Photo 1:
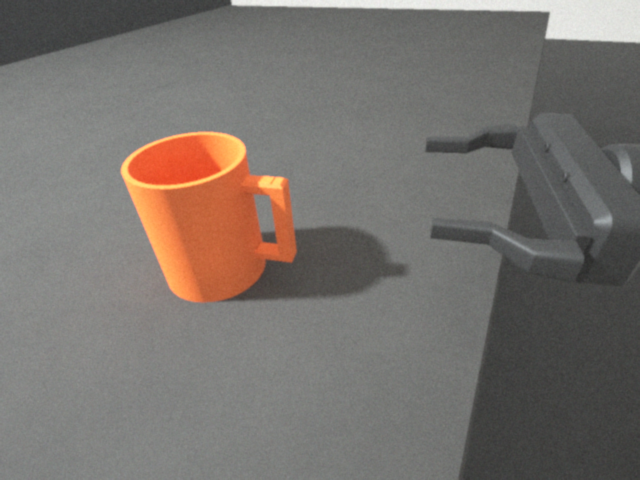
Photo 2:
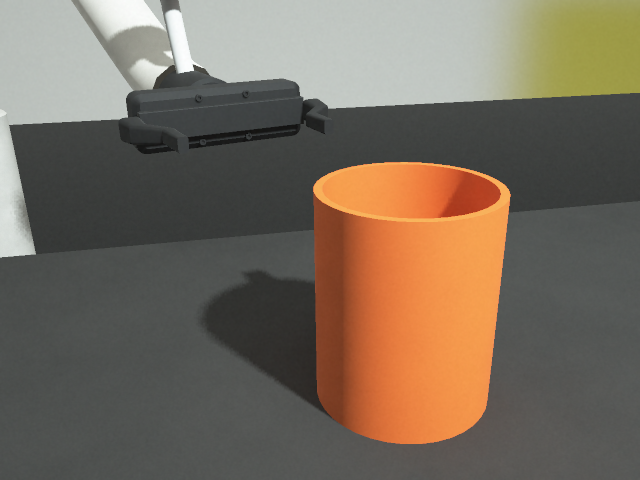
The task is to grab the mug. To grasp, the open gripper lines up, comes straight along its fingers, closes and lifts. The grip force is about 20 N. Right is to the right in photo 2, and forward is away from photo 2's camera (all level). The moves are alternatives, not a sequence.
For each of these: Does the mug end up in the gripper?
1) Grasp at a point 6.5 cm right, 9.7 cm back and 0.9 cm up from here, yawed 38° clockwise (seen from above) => No.
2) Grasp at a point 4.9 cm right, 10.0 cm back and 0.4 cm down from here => Yes.
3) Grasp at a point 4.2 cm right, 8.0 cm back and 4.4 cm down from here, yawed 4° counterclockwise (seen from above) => Yes.
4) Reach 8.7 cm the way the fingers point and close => No.
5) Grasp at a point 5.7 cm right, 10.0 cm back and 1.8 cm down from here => Yes.
